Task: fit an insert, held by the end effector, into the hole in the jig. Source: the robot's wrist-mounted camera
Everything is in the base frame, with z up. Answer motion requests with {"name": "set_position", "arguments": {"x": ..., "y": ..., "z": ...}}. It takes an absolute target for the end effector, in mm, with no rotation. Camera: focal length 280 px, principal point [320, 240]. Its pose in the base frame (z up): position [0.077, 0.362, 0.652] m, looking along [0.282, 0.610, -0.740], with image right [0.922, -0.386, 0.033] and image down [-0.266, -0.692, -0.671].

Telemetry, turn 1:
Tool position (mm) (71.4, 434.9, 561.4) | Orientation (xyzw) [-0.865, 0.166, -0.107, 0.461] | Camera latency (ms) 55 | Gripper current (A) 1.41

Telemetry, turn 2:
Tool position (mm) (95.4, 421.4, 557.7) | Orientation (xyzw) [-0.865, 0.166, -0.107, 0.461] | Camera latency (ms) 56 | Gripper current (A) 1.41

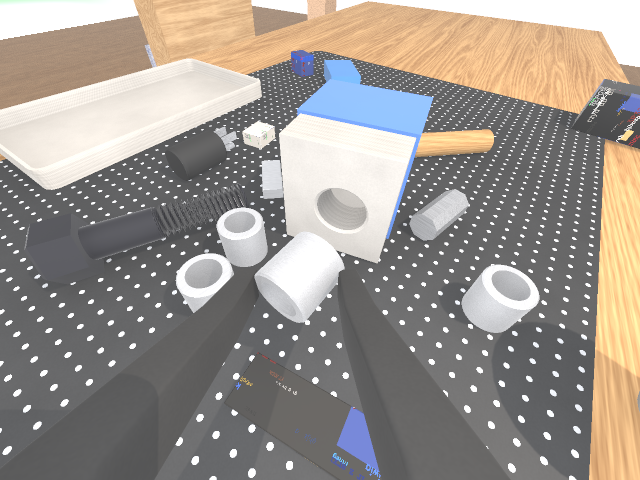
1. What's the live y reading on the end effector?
421.4
